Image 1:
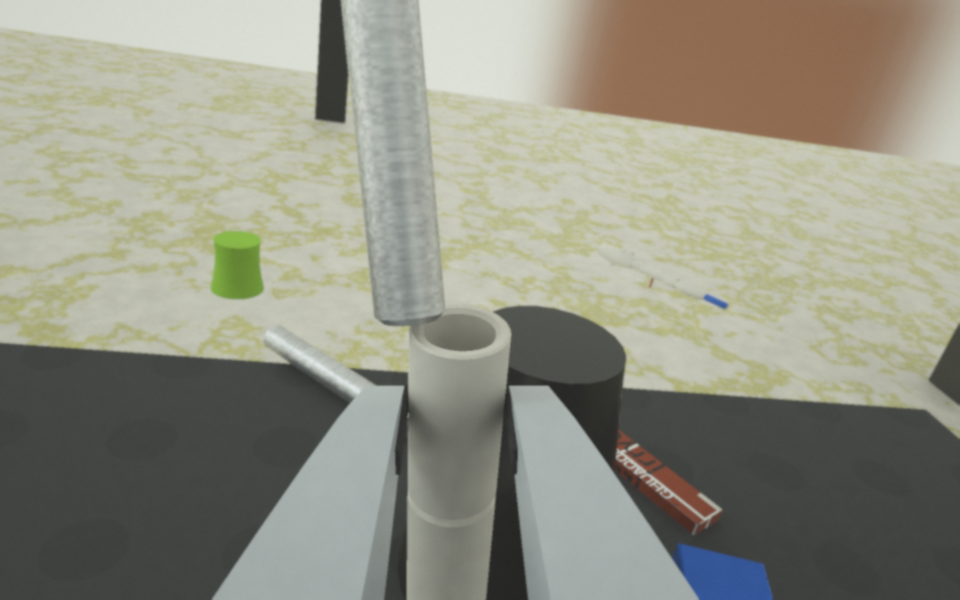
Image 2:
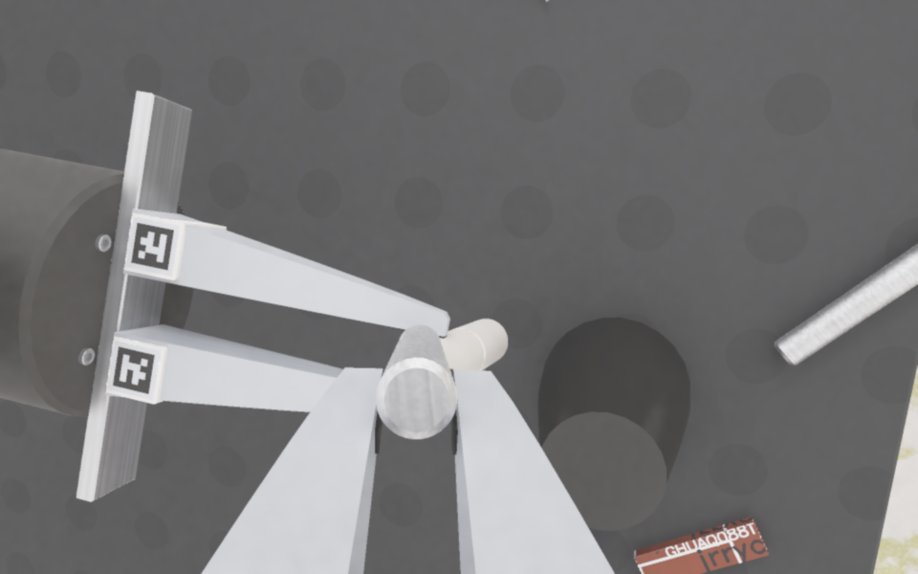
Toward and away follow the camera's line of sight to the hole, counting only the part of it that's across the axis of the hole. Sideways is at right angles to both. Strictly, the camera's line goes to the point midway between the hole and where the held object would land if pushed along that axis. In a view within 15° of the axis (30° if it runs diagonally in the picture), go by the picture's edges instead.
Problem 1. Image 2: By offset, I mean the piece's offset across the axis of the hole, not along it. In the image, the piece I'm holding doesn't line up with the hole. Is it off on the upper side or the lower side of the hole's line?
upper

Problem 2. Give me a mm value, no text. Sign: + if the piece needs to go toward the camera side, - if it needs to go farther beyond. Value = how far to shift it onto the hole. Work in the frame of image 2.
-3.8

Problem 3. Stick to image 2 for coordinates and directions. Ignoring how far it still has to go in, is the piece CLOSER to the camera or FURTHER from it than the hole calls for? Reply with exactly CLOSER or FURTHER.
CLOSER

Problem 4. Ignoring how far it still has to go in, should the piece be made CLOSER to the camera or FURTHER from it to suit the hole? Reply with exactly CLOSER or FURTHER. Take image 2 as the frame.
FURTHER

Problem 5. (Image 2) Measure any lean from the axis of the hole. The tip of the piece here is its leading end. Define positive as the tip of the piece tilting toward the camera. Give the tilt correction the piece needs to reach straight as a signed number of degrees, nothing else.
20.4
